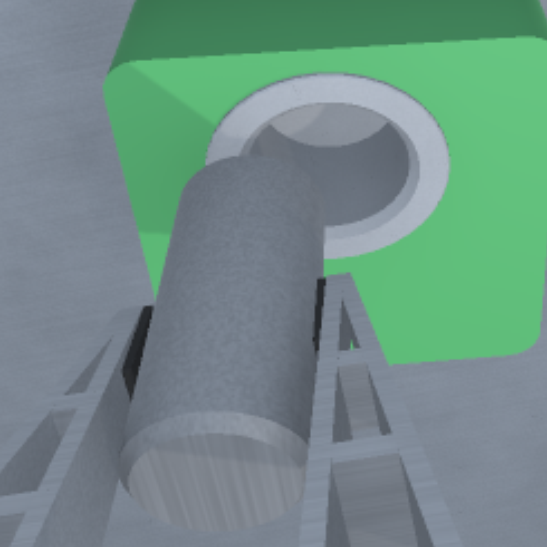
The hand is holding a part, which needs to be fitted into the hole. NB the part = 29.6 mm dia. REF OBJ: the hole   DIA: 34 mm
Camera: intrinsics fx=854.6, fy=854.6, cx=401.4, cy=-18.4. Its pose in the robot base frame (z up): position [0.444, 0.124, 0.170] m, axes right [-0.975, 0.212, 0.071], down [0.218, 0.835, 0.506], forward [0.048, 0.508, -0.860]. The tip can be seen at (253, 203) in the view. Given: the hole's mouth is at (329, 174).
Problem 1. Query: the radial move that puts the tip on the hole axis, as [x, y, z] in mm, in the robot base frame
[-16.2, -0.9, 0.0]
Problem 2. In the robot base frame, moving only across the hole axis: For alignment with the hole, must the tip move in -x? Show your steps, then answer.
Move right ≈ 15.1 mm, along [-0.95, 0.31, 0.00]
Move away from the camera ≈ -5.9 mm, along [0.31, 0.95, 0.00]
x: 15.1 × -0.95 + -5.9 × 0.31 = -16.2 mm
=> Yes
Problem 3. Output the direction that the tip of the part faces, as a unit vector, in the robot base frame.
[-0.02, 0.01, -1.00]
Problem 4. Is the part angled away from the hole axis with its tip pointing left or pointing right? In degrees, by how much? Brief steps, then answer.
Tip at (253, 203)
50 mm back along its center line: (222, 436)
If it were straight, that would be at (228, 436)
The difference has a component of 5.6 px left
At about 6.52 px/mm, that's 5.6 / 6.52 = 0.9 mm
Its tail end leans asin(0.9 / 50) = 1° that way, so its tip points right
=> Right, 1°
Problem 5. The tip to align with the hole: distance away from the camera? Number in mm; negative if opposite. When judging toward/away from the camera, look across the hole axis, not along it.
-5.9
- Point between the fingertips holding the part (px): (239, 306)
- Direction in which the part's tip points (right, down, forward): [-0.05, -0.50, 0.86]
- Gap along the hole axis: 2.7 mm
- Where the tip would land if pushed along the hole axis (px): (254, 193)
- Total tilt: 1°
